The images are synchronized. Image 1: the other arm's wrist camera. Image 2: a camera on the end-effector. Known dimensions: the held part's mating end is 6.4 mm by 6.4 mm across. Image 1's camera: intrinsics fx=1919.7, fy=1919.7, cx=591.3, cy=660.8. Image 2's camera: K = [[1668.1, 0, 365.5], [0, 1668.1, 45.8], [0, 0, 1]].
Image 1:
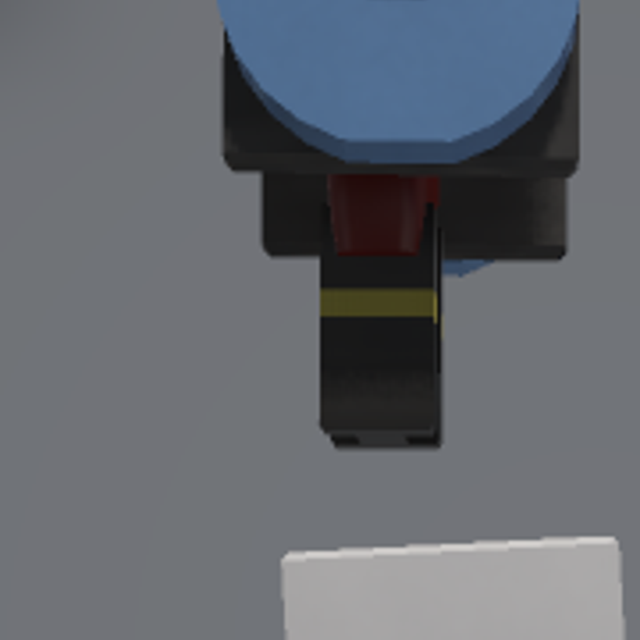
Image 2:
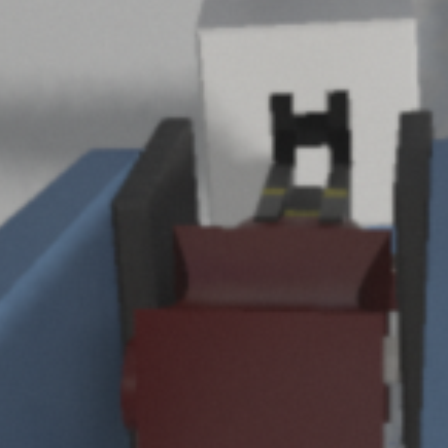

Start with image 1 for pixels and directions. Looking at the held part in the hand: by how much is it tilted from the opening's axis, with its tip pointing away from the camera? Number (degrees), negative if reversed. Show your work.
Tip at [382, 440]
10 mm back along its center line: [383, 270]
If it were straight, that would be at [372, 267]
The difference has a component of 2.2 px farther from the camera
At about 3.48 px/mm, that's 2.2 / 3.48 = 0.6 mm
Its back end leans asin(0.6 / 10) = 3° that way, so its tip points closer to the camera
Final answer: -3

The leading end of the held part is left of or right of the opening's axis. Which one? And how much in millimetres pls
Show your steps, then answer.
Tip at [382, 440], opening at [453, 552]
Gap along the axis ≈ 6.8 mm
Pushed straight in, it lands at [388, 556]
Its miss has a component of 65.3 px left
Scale that way ≈ 17.26 px/mm
Offset = 65.3 / 17.26 = 3.8 mm
Final answer: Left, 3.8 mm

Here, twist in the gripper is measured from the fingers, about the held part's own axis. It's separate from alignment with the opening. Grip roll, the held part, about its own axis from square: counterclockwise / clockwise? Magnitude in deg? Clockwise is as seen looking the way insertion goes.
Clockwise, 3°
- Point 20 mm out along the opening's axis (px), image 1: [434, 208]
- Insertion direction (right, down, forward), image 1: [0.06, 1.00, 0.01]
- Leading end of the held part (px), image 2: [311, 202]
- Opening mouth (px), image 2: [311, 129]
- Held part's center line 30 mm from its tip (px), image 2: [276, 353]
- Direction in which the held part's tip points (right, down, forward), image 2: [0.04, -0.22, 0.97]
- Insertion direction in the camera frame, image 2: [-0.03, -0.28, 0.96]
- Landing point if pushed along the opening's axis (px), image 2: [312, 172]
